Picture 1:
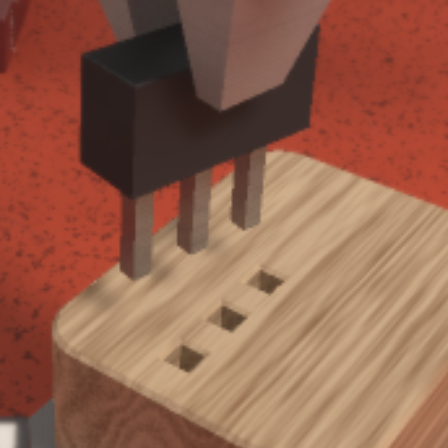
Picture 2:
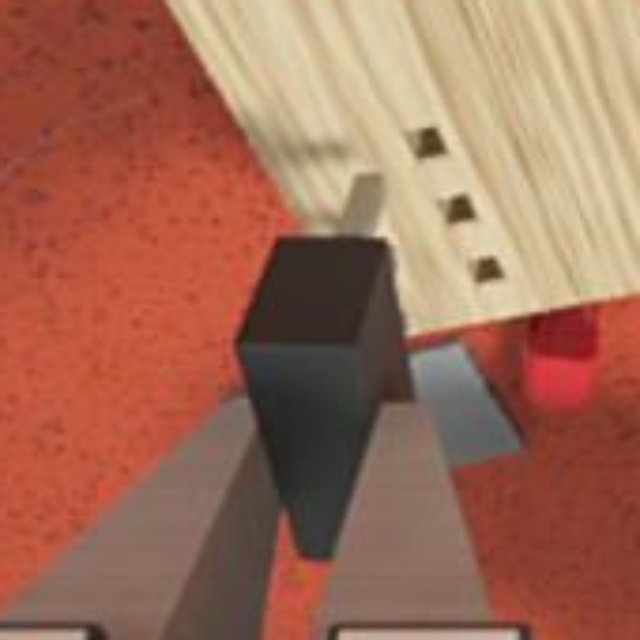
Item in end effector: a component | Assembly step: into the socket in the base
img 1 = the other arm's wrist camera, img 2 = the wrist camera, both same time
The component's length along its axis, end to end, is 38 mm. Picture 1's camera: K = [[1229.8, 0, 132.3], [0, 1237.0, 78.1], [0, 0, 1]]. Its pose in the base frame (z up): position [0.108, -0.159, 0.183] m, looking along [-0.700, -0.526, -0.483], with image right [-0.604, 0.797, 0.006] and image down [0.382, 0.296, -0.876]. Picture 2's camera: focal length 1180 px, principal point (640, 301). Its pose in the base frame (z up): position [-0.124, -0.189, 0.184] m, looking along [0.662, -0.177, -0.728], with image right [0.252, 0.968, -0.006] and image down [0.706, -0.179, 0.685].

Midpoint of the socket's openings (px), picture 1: (226, 315)
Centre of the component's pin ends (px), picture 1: (191, 246)
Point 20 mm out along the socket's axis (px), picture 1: (231, 214)
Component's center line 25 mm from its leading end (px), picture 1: (199, 113)
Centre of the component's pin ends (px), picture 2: (384, 254)
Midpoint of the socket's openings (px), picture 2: (455, 213)
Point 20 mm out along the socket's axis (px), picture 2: (437, 309)
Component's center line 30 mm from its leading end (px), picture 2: (339, 413)
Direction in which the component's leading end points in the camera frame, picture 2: [0.02, -0.66, 0.75]
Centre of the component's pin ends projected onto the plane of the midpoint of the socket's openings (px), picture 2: (394, 214)
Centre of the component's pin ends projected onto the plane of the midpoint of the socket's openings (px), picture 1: (190, 289)
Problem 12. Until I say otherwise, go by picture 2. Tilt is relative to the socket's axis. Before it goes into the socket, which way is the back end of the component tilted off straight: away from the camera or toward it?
The back end is tilted 2° toward the camera.
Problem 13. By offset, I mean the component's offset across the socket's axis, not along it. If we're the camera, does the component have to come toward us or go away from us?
toward us
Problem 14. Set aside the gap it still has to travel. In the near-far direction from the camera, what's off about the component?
It's too far from the camera.
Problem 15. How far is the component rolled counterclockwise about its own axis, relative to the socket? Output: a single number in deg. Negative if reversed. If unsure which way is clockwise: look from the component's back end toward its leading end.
-15
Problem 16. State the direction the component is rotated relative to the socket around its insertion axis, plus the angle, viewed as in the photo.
clockwise, 15°
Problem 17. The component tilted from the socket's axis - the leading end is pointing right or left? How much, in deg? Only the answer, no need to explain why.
Right, 1°
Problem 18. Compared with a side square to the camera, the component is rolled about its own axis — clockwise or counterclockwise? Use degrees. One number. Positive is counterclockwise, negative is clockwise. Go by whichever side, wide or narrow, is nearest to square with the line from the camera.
20
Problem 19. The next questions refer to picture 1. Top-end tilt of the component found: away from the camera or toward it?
The top end is tilted 2° away from the camera.
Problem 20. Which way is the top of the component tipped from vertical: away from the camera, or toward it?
away
